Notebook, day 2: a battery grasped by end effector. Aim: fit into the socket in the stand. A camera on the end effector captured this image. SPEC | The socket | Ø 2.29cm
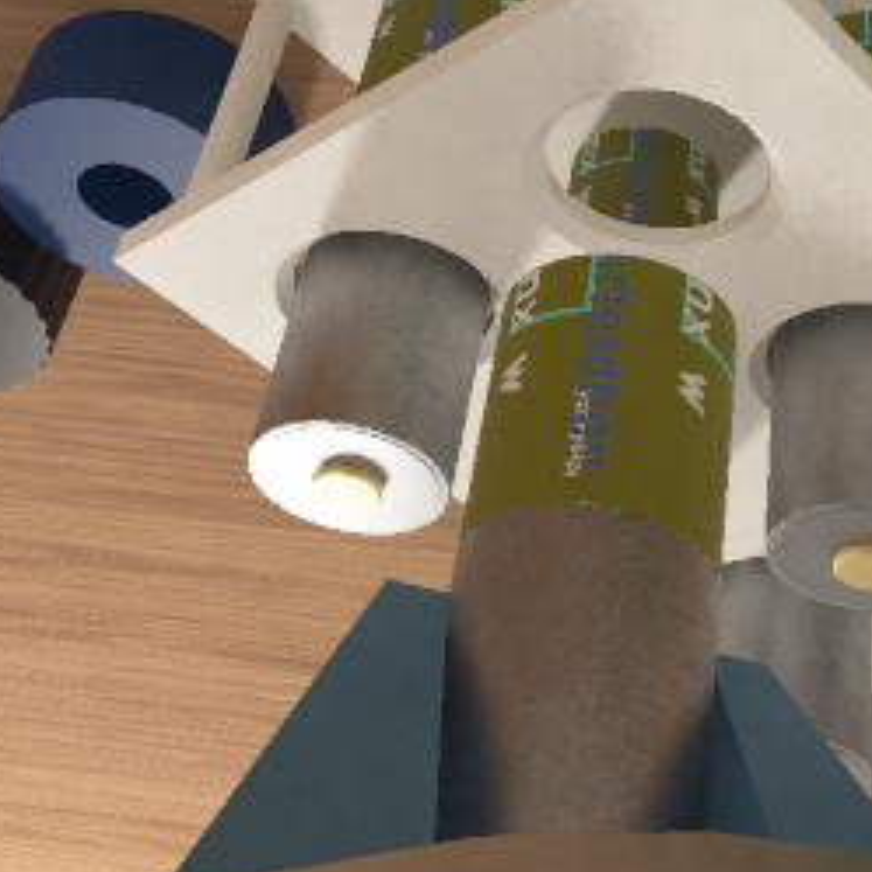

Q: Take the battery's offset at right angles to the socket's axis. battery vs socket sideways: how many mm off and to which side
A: 2 mm, left

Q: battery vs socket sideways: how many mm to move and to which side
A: 2 mm, right

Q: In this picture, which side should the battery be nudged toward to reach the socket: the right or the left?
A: It should be nudged toward the right.

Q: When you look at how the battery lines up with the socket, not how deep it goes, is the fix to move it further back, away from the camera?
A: Yes

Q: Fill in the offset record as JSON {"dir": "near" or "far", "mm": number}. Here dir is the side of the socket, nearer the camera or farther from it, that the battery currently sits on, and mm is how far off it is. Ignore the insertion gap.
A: {"dir": "near", "mm": 2}
